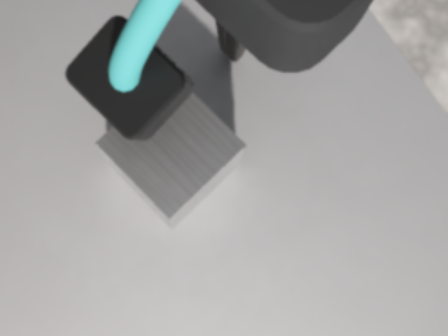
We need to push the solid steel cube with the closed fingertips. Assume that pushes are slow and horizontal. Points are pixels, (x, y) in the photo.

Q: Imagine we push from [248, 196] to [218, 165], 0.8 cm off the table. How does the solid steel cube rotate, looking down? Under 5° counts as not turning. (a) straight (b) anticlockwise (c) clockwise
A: b
